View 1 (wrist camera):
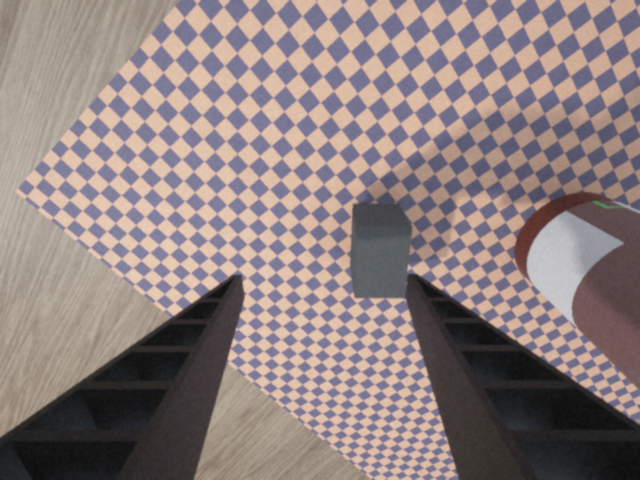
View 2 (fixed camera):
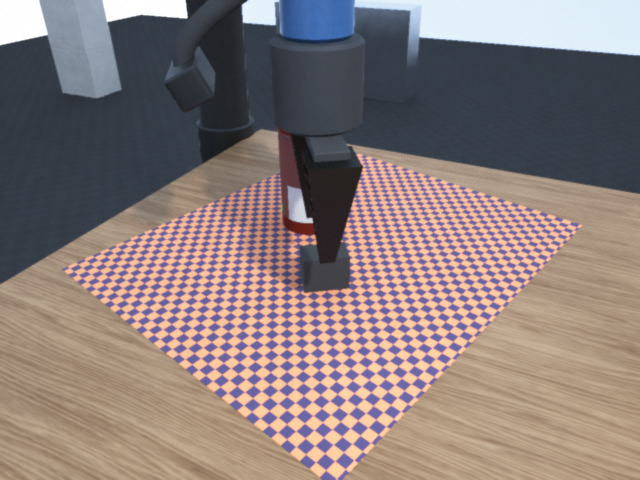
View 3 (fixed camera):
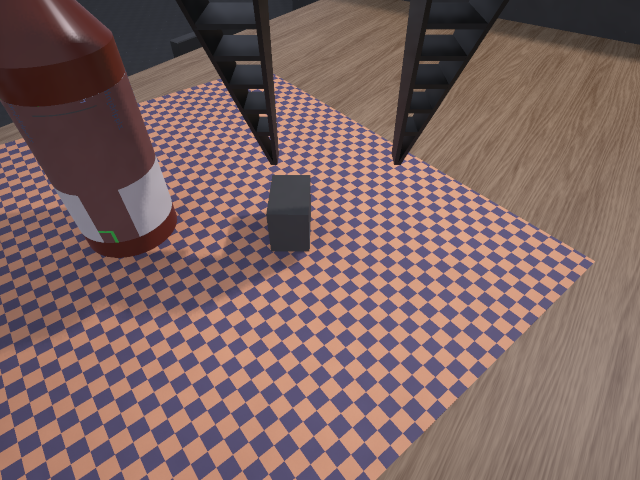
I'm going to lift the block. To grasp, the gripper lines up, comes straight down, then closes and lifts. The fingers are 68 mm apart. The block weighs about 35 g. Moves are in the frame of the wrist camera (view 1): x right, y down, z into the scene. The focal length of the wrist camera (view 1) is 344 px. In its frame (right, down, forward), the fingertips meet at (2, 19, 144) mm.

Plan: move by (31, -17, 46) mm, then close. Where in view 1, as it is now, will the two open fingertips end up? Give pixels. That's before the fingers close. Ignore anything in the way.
(318, 244) and (441, 243)

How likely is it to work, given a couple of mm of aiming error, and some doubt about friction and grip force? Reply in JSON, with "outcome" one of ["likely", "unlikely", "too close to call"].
{"outcome": "likely"}
